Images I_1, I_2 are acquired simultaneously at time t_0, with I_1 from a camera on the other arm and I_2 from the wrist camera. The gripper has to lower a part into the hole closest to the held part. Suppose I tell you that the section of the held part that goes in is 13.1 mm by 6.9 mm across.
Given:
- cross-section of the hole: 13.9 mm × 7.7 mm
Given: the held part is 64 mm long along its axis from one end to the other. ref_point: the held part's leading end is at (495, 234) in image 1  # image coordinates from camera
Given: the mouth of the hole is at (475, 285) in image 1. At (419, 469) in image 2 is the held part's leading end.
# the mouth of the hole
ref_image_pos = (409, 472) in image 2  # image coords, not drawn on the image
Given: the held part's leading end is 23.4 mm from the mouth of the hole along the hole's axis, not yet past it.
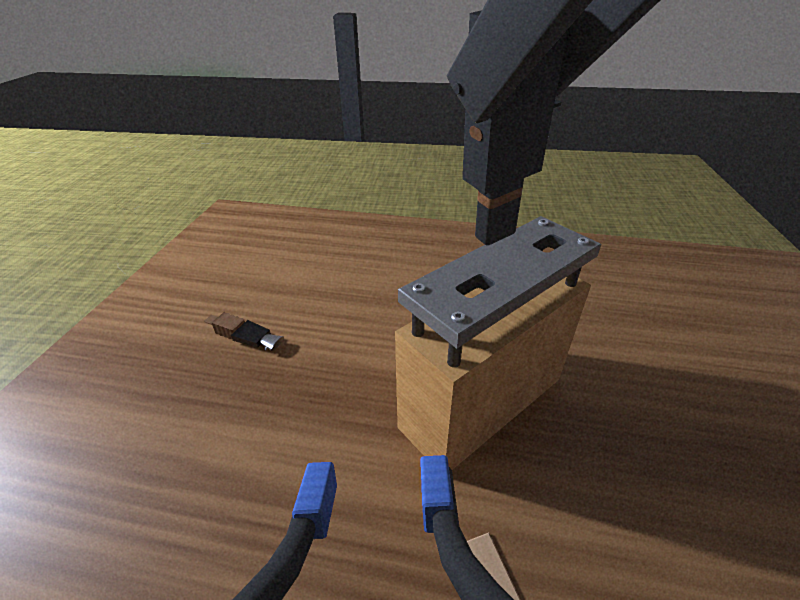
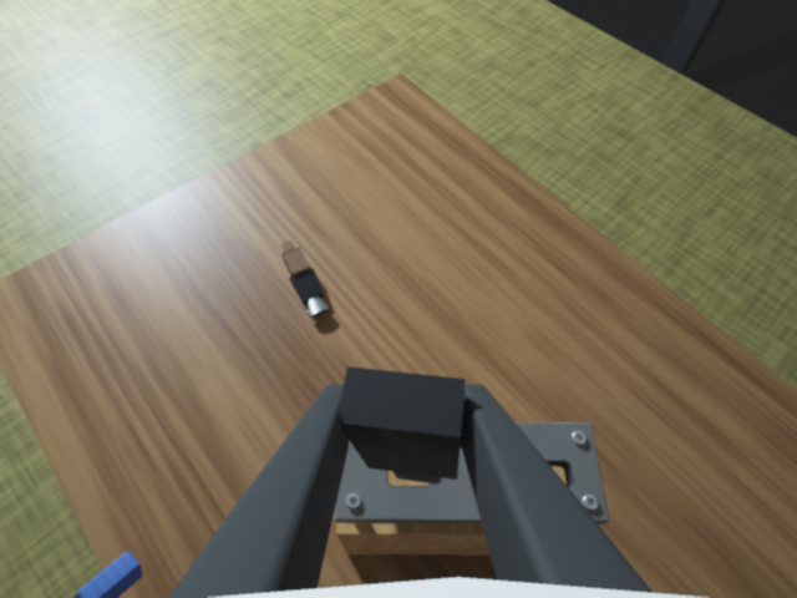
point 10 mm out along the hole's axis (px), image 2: (411, 465)
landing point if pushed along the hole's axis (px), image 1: (487, 289)
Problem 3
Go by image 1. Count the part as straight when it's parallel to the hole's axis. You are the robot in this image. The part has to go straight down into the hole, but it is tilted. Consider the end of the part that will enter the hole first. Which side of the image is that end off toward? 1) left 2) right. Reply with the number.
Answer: 2
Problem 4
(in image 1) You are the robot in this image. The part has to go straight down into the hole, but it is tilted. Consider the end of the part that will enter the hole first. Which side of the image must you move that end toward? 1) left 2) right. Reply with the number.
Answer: 1
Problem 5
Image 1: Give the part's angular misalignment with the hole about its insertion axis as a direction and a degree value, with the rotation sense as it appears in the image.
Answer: clockwise 8.0 deg
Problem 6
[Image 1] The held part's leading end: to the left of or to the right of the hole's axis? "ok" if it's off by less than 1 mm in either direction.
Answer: right
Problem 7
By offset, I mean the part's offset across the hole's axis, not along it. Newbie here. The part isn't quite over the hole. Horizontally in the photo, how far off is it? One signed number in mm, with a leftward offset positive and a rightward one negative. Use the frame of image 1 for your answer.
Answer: -4.4 mm
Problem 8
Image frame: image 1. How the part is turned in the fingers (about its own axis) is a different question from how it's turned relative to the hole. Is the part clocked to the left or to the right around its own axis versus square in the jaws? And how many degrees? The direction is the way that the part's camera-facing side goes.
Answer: left, 8.0°
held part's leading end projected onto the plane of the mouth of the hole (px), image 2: (415, 486)
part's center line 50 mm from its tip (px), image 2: (407, 421)
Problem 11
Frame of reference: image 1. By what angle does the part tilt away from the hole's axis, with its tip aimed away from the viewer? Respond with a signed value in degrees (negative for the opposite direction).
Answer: +6.6
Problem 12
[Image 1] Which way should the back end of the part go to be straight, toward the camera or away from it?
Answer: Away from the camera, by 6.6°.
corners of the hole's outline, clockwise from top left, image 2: (388, 460), (430, 460), (431, 485), (387, 485)
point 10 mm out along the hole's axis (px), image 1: (478, 263)
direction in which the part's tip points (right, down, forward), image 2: [0.08, 0.47, 0.88]
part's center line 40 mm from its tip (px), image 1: (509, 114)
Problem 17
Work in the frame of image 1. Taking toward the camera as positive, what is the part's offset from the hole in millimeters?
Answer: 1.3 mm
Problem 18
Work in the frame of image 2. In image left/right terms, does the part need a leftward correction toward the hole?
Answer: Yes
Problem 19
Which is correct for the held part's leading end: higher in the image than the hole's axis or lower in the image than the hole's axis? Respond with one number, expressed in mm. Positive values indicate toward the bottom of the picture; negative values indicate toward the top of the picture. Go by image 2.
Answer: +4.3
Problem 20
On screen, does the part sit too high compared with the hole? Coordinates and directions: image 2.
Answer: No
